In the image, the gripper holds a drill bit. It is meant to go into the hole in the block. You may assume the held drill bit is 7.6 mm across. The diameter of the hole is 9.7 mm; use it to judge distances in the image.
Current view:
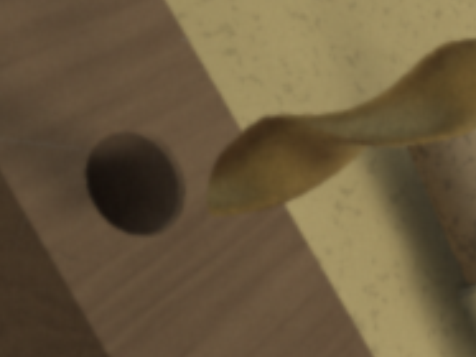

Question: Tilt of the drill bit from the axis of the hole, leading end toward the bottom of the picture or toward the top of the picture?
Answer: up
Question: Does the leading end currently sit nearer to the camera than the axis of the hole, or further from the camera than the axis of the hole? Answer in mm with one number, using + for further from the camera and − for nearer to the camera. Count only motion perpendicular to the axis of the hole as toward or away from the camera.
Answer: -0.6
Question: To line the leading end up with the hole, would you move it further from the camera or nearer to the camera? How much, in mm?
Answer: 0.6 mm further
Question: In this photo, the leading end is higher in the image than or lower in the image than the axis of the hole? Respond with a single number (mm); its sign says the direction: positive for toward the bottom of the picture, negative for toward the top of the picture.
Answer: 3.8
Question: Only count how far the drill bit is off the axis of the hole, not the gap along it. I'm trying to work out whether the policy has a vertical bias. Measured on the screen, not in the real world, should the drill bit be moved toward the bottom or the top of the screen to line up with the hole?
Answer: Top
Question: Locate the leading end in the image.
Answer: (226, 178)
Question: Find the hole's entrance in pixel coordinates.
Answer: (137, 180)
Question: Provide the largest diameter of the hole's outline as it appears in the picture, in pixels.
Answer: 108
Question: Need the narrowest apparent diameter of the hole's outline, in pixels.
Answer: 87
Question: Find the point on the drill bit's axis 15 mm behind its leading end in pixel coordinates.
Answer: (366, 123)
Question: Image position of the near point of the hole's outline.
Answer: (97, 202)
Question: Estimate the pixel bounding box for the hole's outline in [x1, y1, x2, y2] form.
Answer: [89, 129, 181, 232]
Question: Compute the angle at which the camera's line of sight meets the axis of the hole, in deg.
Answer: 45.7
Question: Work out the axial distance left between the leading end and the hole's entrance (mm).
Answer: 8.8
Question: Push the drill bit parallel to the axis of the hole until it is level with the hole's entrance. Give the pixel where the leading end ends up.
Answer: (153, 220)
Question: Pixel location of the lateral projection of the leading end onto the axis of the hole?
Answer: (208, 137)
